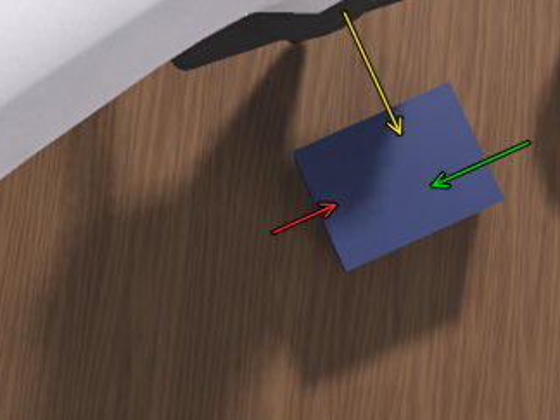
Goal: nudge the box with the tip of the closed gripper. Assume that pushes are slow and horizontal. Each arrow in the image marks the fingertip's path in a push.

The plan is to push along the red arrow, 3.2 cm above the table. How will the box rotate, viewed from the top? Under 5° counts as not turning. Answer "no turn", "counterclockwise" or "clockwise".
no turn
